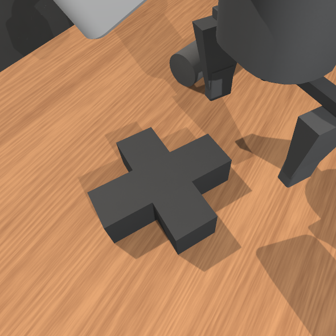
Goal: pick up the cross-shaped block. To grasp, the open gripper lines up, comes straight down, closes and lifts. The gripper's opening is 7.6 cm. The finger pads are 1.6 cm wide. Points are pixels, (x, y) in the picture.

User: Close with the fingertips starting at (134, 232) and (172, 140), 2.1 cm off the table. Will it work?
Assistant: Yes
